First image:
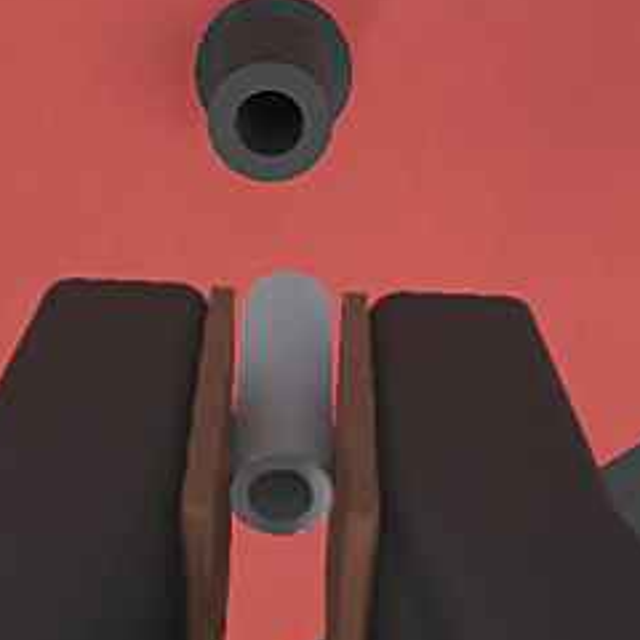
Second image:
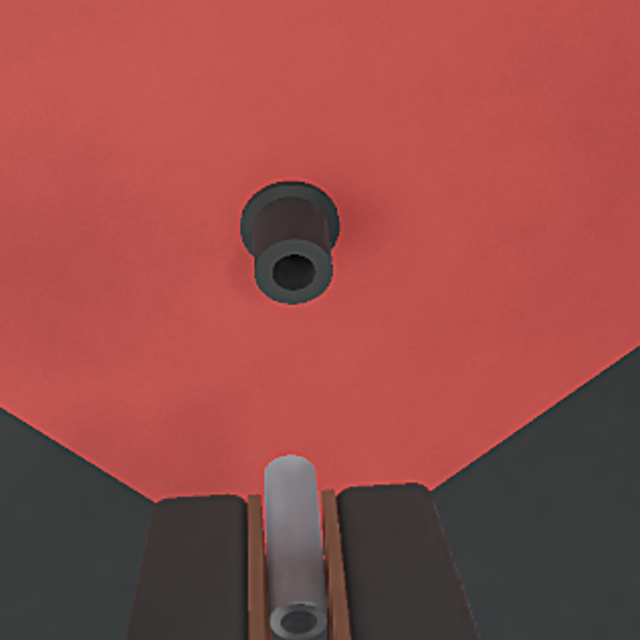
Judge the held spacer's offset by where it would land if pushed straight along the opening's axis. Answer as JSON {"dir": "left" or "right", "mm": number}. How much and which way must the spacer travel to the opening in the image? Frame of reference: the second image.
{"dir": "right", "mm": 2.4}

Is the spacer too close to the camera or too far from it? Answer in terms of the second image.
Too far
